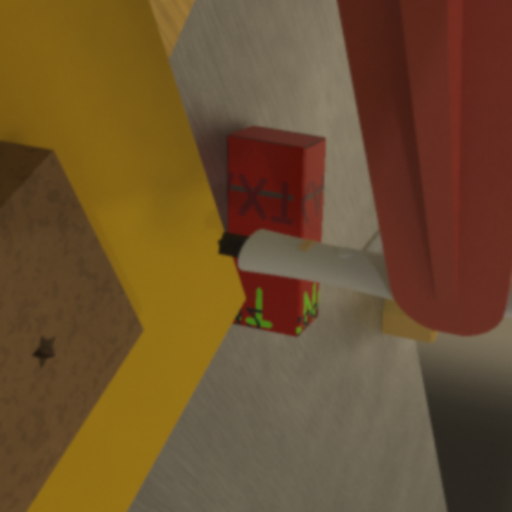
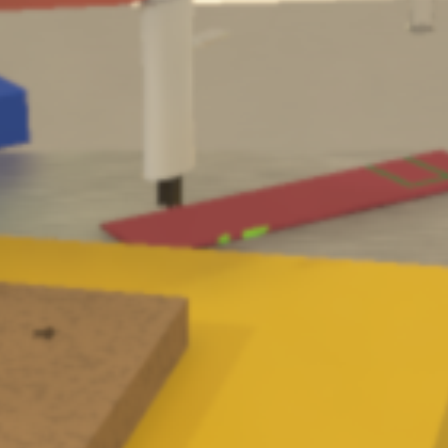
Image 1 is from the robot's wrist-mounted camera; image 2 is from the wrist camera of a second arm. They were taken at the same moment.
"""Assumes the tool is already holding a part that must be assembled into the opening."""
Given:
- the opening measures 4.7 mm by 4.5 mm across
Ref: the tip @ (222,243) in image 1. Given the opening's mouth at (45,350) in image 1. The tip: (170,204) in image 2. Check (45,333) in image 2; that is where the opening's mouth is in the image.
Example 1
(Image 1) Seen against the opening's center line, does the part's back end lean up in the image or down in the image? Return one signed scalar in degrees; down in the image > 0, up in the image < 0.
0
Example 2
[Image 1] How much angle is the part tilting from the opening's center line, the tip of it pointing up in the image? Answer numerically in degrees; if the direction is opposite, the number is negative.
0
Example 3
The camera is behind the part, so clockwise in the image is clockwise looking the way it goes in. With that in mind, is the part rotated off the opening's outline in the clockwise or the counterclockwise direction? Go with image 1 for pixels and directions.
It's rotated off in the clockwise direction.
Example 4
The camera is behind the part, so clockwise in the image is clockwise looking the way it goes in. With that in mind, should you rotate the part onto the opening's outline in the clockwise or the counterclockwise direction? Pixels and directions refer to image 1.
Rotate it in the counterclockwise direction.
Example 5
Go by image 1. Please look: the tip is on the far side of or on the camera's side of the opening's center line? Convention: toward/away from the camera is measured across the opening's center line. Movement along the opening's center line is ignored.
Far side
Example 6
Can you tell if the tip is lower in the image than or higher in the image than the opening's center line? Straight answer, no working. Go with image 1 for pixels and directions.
Higher
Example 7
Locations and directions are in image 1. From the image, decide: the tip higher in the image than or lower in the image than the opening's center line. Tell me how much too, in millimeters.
Higher, 20.1 mm
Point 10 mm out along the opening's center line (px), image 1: (114,365)
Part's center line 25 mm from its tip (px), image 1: (369,271)
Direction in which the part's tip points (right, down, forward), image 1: [-0.97, -0.19, 0.16]
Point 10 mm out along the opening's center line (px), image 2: (41,265)
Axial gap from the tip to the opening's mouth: 8.1 mm
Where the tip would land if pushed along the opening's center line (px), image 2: (170,255)
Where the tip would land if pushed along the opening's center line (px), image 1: (176,234)
